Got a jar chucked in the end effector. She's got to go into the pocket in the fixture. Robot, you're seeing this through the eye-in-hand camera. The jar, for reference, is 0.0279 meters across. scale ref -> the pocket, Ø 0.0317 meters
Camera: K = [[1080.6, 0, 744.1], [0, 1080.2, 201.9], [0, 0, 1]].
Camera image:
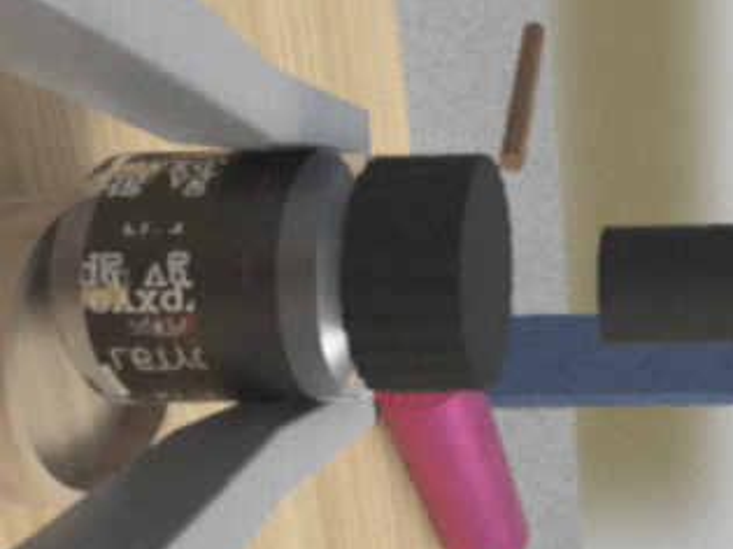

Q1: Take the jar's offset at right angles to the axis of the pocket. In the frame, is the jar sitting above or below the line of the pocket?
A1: Above
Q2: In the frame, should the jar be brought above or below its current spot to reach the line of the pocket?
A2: Below
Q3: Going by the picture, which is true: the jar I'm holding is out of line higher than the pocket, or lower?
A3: higher
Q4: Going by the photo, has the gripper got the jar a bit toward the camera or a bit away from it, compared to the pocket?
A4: A bit toward the camera, 2.6 mm.
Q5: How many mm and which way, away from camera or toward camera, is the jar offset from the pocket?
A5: 2.6 mm toward the camera.
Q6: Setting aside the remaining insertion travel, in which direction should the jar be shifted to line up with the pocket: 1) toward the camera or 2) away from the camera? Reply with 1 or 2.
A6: 2
